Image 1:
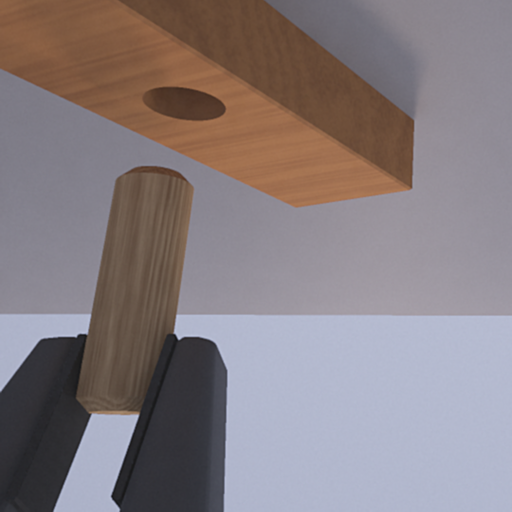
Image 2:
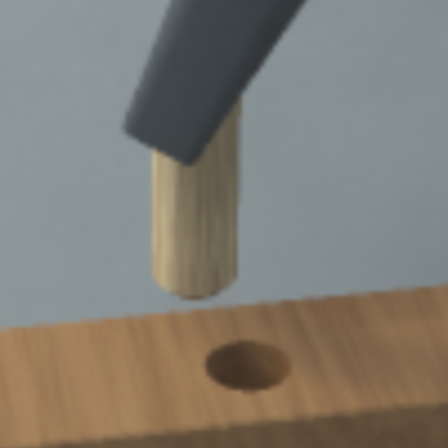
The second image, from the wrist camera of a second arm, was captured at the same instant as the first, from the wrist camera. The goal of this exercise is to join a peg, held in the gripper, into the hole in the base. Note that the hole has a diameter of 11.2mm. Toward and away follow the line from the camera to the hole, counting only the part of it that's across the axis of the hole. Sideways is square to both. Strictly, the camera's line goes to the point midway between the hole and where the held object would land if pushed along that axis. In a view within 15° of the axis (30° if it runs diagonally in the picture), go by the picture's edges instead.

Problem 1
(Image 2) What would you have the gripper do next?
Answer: Move the peg 7 mm right and 8 mm to the near side. Then push it straight in.
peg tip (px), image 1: [157, 174]
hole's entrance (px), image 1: [184, 104]
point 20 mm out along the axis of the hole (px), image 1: [163, 242]
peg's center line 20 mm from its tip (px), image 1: [135, 310]
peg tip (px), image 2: [194, 284]
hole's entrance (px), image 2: [248, 365]
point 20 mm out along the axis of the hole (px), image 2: [251, 232]
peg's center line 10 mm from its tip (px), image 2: [195, 217]
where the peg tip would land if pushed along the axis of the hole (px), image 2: [194, 331]
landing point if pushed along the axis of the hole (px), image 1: [164, 128]
